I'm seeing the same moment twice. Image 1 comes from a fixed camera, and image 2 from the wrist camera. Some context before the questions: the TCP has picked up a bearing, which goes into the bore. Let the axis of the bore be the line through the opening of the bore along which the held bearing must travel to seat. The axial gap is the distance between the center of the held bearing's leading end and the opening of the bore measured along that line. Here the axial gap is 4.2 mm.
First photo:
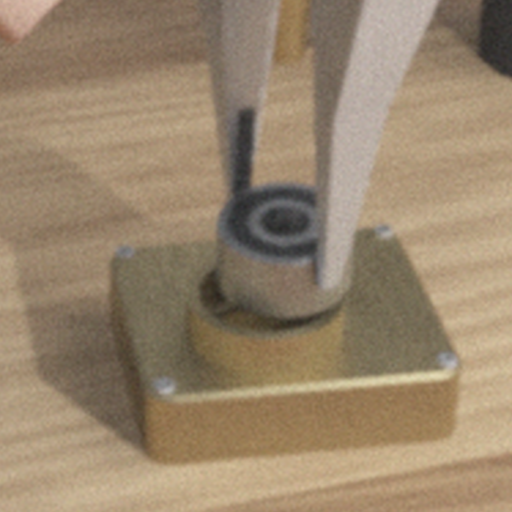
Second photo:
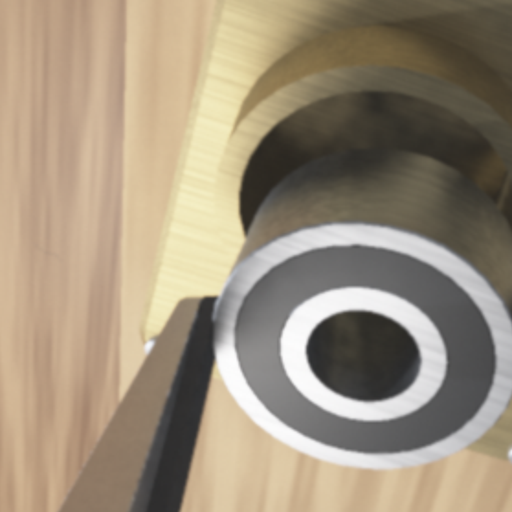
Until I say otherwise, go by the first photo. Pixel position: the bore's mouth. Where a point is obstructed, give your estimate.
[265, 293]
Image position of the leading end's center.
[283, 274]
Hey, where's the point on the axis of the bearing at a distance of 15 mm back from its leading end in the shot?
[284, 236]
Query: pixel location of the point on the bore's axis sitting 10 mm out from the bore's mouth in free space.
[266, 266]
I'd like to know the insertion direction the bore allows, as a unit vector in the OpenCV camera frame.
[0.02, 0.84, 0.54]
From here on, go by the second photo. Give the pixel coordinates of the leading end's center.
[381, 272]
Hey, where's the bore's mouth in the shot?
[375, 217]
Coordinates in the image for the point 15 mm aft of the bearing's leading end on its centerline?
[368, 331]
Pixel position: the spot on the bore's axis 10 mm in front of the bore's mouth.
[371, 256]
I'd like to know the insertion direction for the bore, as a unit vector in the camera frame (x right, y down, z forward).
[0.08, -0.61, 0.79]
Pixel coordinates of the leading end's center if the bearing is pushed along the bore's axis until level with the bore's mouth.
[383, 256]
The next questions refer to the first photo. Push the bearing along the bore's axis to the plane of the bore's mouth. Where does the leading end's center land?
[283, 285]
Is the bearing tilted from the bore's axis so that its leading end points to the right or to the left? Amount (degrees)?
right, 1°
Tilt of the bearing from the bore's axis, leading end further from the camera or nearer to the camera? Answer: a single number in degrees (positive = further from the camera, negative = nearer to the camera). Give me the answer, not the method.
5
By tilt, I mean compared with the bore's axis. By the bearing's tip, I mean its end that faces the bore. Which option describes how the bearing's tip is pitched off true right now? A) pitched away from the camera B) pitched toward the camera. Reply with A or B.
A
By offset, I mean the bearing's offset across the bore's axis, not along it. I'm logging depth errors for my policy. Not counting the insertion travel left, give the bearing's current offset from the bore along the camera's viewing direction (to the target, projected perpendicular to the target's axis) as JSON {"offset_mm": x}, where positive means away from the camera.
{"offset_mm": 4.9}
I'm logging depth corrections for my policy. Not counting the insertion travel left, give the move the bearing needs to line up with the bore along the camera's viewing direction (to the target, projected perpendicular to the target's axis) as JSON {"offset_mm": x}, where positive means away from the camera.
{"offset_mm": -4.9}
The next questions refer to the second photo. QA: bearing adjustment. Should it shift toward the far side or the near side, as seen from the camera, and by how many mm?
Near side, 7.1 mm
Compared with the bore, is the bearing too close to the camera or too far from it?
Too far
